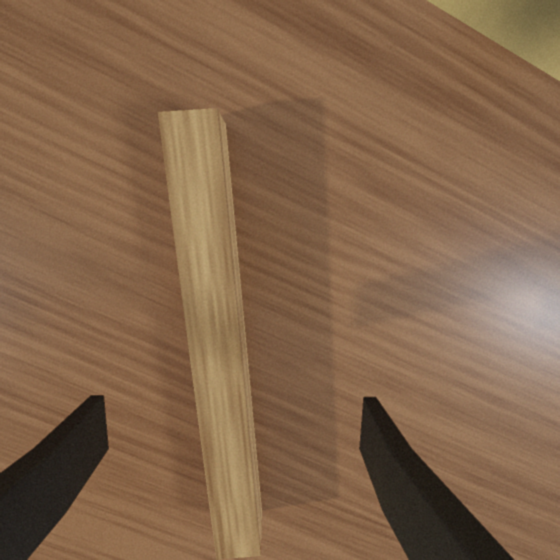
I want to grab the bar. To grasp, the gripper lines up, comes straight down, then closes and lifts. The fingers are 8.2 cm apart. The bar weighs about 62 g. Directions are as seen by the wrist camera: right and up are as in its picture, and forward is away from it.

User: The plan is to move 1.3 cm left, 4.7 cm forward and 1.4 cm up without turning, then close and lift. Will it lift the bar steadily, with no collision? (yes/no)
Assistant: yes

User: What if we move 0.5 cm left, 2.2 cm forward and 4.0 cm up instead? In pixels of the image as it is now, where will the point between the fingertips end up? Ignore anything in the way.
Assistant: [229, 296]
